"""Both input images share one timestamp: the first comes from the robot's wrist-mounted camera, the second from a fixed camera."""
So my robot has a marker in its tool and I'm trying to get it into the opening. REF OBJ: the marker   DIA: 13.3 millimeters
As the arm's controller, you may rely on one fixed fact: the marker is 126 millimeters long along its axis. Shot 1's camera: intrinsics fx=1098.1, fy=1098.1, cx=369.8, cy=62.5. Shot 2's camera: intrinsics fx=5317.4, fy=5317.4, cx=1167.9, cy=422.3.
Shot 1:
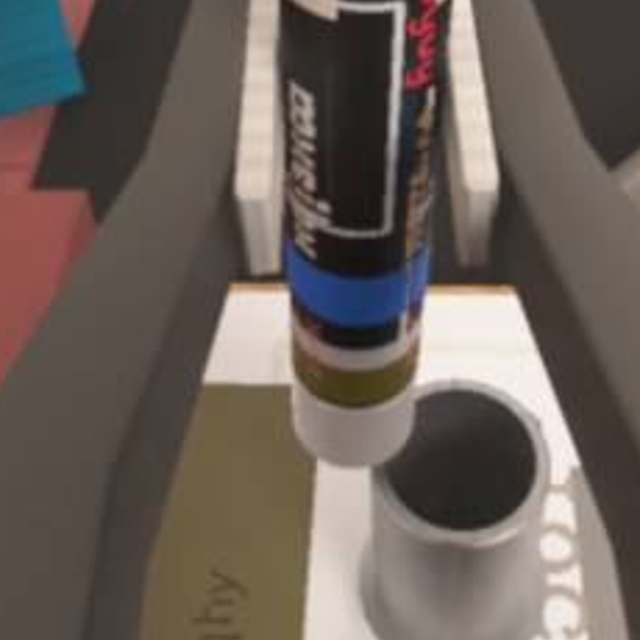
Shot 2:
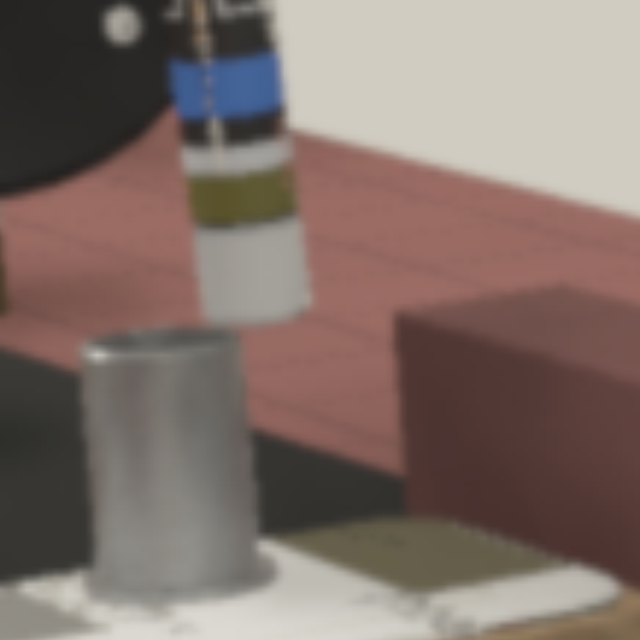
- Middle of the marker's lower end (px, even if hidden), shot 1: [353, 417]
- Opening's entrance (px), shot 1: [459, 456]
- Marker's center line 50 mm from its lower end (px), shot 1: [363, 83]
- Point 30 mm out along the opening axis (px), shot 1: [470, 286]
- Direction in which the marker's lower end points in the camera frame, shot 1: [-0.03, 0.75, 0.66]
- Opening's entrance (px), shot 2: [160, 339]
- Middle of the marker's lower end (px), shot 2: [258, 316]
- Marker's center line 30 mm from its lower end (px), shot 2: [228, 78]
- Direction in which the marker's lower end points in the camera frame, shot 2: [0.08, 0.97, 0.23]
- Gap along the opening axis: 1.7 mm
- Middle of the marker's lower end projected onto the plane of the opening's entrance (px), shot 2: [259, 329]
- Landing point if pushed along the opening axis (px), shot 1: [353, 426]
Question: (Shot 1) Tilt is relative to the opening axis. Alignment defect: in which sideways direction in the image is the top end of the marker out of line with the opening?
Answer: Right
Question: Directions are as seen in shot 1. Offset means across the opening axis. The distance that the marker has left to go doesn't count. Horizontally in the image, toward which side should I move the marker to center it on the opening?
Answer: The right.
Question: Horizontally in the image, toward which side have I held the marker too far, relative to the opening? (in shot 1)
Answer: The left.
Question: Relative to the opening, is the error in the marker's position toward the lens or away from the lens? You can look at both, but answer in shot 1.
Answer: Away from the lens
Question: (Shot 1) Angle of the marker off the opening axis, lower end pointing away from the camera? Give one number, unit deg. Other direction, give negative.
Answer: 0
